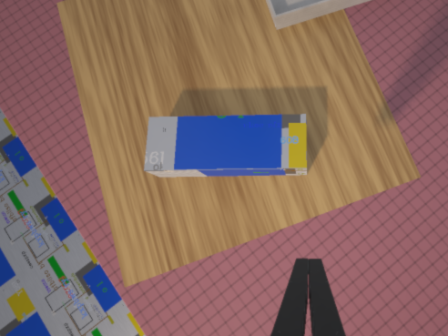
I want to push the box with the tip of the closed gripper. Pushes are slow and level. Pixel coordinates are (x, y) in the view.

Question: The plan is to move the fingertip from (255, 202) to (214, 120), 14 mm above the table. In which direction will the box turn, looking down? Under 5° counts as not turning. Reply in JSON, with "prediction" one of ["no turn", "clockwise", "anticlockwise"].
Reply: {"prediction": "no turn"}
